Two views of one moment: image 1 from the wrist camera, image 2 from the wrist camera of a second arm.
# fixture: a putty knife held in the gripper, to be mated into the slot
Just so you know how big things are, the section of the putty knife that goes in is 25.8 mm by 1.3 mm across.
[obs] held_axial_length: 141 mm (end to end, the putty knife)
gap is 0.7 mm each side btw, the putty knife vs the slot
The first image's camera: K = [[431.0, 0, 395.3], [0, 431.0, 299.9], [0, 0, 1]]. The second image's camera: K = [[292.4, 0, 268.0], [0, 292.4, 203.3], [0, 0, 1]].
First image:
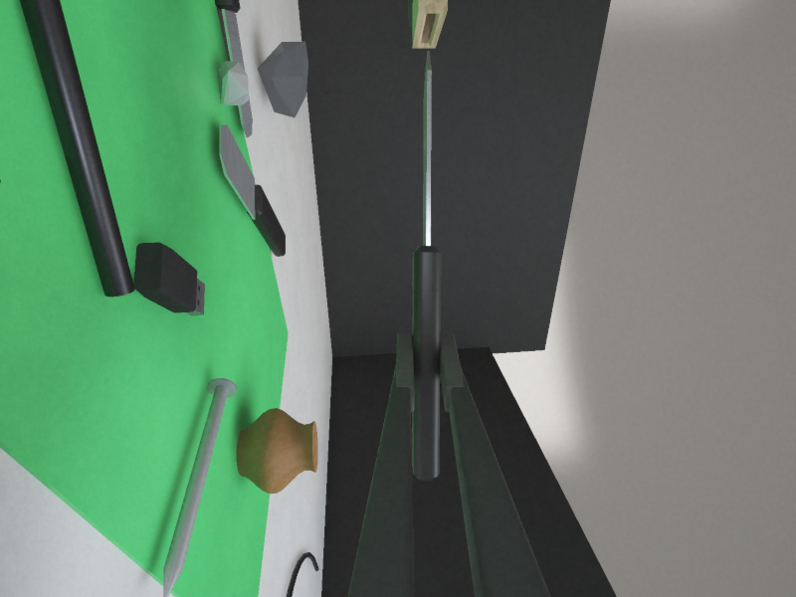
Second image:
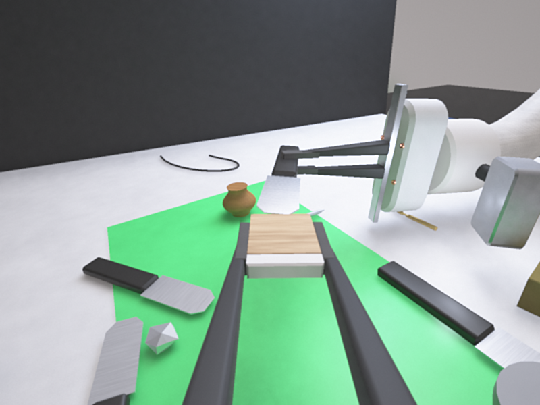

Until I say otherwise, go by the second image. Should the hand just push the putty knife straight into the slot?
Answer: No. Tilt the putty knife's rear end 7.3° left, pivoting on its tip. Twist it 2.1° clockwise, as seen from its rear end. Shift the putty knife 2.0 mm right. Then slide it straight in.
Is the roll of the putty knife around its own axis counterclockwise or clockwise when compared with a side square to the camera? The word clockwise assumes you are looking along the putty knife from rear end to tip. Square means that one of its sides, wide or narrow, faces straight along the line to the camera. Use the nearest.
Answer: Clockwise
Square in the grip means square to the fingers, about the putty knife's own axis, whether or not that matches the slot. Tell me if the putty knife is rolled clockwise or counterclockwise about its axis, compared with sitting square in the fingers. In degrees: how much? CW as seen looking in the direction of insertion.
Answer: 0.0°
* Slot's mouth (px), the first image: (427, 31)
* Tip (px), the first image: (427, 60)
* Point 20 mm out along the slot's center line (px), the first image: (426, 99)
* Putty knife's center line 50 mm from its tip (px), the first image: (426, 215)
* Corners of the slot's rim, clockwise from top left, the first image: (427, 14), (436, 14), (428, 45), (420, 45)
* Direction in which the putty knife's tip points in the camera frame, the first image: [0.00, -0.99, -0.11]
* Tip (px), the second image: (276, 213)
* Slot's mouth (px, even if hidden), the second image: (280, 220)
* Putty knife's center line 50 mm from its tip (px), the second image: (282, 182)
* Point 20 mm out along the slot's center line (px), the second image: (279, 204)
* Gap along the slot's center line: 7.8 mm
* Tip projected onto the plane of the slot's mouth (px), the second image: (276, 220)
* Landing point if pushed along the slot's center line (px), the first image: (427, 33)
